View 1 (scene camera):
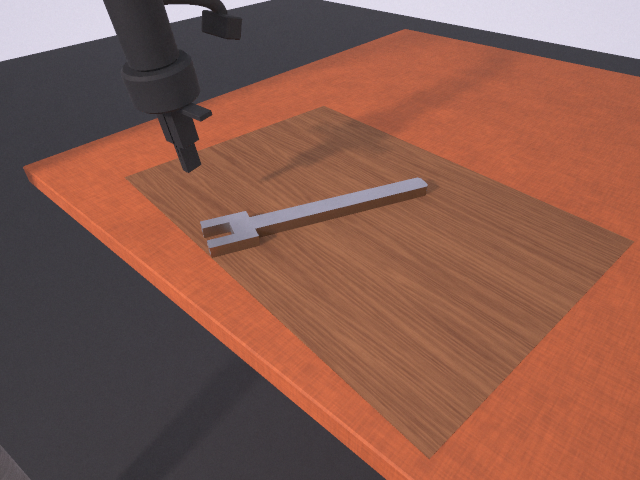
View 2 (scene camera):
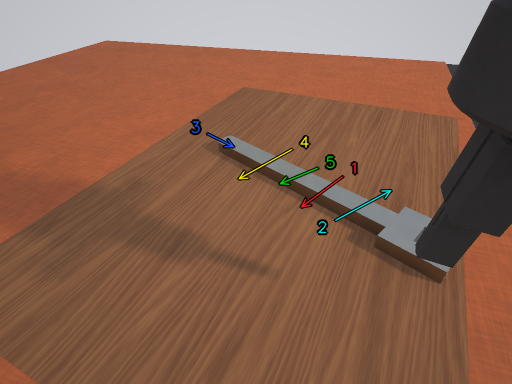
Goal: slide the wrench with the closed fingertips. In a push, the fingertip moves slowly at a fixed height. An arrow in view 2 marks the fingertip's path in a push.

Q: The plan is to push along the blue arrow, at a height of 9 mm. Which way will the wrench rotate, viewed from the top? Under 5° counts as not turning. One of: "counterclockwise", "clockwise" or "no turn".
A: no turn

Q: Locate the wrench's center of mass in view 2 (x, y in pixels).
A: [321, 191]
